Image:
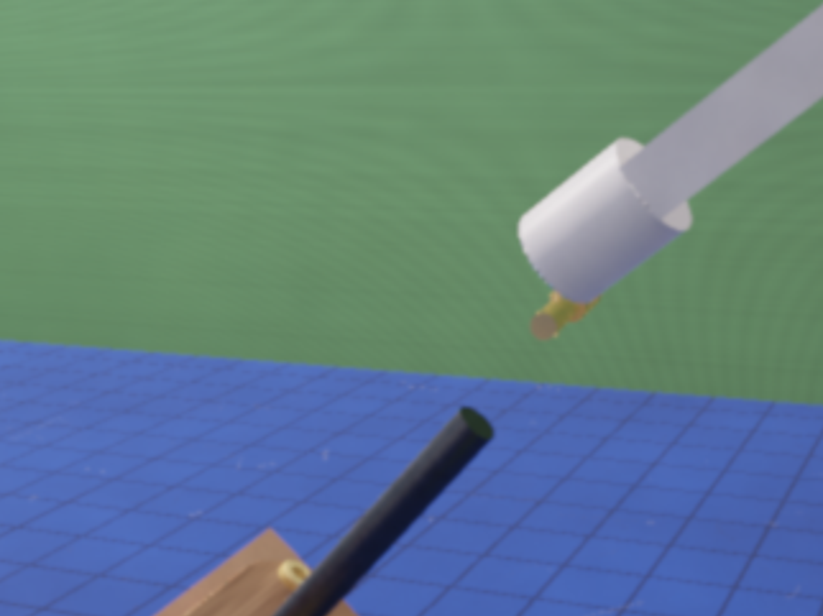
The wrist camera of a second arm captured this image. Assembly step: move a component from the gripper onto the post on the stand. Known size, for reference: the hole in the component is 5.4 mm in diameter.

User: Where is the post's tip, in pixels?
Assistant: (477, 422)
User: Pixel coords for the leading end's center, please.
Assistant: (555, 260)
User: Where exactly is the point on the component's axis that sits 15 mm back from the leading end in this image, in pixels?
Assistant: (681, 162)
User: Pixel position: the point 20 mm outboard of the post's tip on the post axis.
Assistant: (590, 299)
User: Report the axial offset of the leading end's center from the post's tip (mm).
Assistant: 29 mm
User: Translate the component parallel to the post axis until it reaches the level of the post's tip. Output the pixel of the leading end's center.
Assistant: (362, 475)
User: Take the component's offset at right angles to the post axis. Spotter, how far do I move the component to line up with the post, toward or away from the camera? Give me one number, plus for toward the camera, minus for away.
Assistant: -27 mm
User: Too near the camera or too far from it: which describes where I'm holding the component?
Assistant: Too near the camera.
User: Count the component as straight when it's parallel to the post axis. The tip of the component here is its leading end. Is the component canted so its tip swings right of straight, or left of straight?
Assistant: Left
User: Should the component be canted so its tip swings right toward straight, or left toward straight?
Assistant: Right
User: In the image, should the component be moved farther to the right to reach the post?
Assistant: Yes
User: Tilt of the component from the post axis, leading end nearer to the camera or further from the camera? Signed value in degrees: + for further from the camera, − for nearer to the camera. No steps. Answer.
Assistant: 8
